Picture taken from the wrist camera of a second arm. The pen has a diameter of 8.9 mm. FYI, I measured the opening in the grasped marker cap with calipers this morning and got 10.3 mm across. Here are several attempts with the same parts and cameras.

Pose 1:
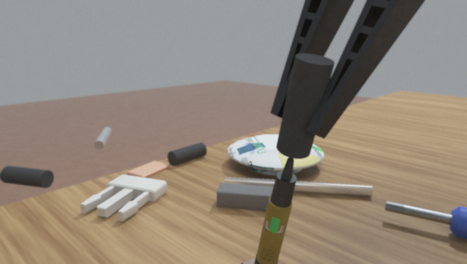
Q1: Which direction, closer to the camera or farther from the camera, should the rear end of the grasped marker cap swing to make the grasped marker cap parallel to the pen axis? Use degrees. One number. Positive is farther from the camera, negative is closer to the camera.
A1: 0
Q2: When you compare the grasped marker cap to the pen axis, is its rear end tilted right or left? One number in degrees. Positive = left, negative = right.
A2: 0
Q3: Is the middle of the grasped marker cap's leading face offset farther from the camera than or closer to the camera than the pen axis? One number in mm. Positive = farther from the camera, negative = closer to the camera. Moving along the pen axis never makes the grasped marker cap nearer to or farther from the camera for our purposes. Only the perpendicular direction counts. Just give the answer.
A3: 0.0
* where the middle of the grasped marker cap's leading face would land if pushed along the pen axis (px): (290, 159)

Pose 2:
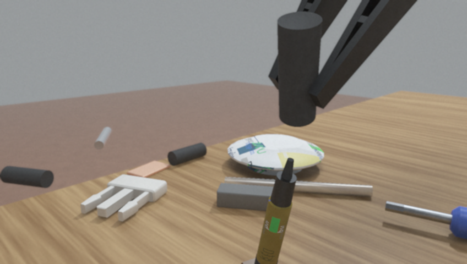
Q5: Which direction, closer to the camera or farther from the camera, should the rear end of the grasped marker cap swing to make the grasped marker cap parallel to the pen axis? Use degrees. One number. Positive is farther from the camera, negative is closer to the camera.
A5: 15
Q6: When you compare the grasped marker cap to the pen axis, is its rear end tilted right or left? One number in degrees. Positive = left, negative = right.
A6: 9
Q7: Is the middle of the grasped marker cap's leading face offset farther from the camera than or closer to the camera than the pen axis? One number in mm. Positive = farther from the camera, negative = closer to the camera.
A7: -0.9
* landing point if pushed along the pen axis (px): (286, 159)

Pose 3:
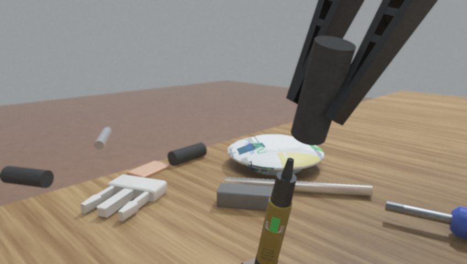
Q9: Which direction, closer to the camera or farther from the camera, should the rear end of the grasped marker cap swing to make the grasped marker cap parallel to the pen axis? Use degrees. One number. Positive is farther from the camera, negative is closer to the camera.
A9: 6
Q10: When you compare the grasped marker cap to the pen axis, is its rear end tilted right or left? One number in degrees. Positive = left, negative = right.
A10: -1
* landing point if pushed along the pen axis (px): (301, 160)

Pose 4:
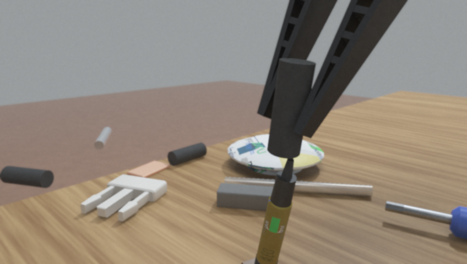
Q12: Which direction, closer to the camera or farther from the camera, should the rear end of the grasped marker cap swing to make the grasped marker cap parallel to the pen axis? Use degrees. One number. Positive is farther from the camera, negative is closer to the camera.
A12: -6
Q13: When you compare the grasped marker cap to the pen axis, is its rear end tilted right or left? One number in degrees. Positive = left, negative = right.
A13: 4
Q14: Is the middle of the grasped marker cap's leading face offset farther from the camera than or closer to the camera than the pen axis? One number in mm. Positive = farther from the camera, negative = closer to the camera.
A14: 2.8
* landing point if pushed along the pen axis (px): (282, 153)
